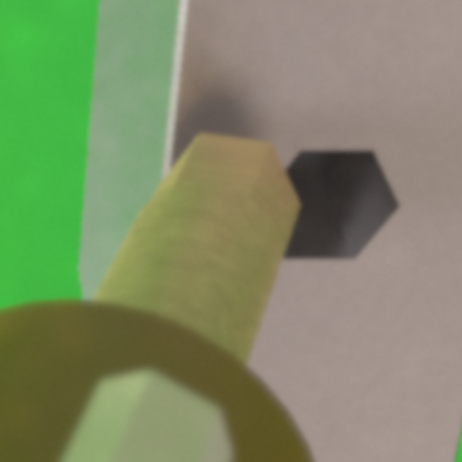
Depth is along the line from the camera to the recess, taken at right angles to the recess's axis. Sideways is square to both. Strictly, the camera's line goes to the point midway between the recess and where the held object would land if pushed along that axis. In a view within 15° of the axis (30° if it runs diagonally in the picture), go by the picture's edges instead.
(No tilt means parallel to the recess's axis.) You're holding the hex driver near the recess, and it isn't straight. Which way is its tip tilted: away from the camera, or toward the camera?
away

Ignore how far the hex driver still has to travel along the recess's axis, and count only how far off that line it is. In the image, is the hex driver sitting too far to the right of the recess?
No

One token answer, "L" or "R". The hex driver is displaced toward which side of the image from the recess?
L

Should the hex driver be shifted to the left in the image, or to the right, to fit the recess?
It should be shifted to the right.

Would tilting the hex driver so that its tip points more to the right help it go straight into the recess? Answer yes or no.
no

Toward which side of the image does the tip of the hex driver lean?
Right

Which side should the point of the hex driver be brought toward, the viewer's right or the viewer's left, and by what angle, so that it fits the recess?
The viewer's left, 15°

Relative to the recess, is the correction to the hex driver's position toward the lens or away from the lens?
Away from the lens
